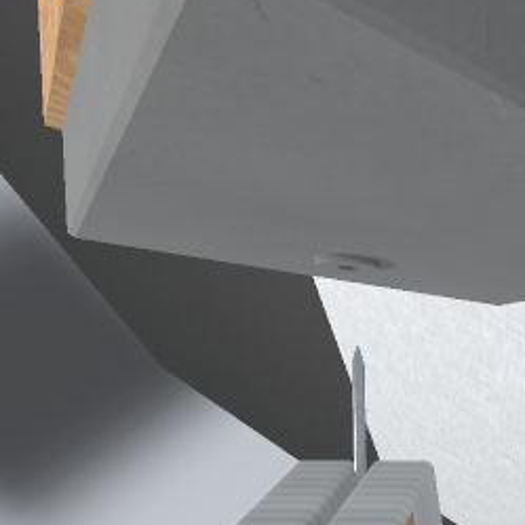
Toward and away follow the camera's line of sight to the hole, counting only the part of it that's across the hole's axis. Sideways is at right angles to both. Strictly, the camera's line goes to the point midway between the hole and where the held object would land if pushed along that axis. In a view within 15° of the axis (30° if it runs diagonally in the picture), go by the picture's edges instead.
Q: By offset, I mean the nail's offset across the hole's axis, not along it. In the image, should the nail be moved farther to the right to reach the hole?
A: No
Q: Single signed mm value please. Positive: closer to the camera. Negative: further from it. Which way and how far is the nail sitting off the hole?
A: 7.3
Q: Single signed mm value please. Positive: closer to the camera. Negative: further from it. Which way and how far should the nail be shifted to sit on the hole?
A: -7.3
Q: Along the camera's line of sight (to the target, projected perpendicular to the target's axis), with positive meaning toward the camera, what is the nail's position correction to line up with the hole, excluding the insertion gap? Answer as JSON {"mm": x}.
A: {"mm": -7.3}
